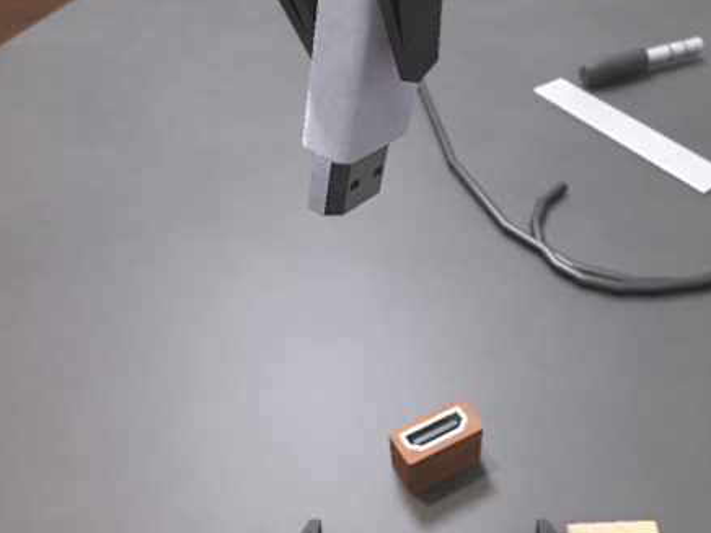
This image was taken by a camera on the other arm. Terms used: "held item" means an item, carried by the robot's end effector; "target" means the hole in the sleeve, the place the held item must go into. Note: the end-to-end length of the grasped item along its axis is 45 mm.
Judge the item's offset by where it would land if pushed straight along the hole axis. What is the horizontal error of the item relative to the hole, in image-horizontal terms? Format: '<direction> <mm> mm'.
left 12.6 mm

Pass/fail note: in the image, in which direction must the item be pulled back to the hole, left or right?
Right

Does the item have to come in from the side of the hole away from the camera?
No

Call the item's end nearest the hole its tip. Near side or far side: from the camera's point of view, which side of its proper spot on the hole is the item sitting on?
Near side

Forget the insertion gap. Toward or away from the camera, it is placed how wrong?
Too much toward the camera

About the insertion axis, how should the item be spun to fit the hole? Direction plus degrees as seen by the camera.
CW 30.6°

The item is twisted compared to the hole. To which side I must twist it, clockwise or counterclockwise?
Clockwise

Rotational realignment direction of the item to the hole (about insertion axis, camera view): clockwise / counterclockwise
clockwise

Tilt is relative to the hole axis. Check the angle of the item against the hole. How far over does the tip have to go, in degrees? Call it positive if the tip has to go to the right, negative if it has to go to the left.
+14.2°

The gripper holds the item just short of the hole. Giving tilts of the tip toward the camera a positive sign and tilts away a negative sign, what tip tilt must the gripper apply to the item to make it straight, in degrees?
-6.5°

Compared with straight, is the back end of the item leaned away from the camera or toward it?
Away from the camera

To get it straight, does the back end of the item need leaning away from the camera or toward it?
Toward the camera
